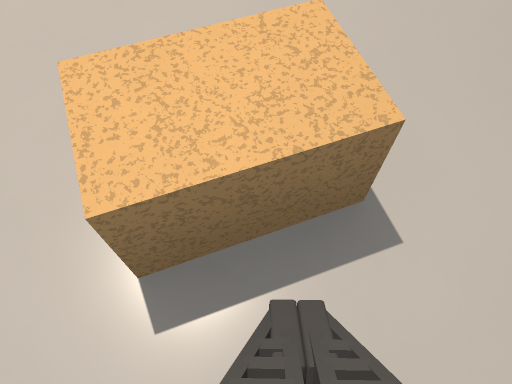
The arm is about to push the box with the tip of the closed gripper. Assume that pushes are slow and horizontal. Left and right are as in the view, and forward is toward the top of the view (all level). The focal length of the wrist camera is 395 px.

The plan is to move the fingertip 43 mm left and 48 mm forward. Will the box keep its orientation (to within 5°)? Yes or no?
No
